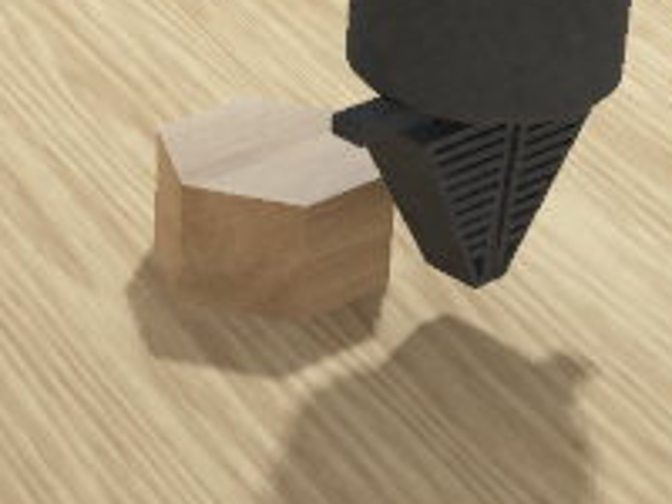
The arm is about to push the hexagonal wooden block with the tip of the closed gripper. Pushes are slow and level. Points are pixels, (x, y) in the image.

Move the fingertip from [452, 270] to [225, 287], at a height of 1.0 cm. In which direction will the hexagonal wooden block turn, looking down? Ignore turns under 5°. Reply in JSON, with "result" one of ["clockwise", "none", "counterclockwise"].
{"result": "clockwise"}
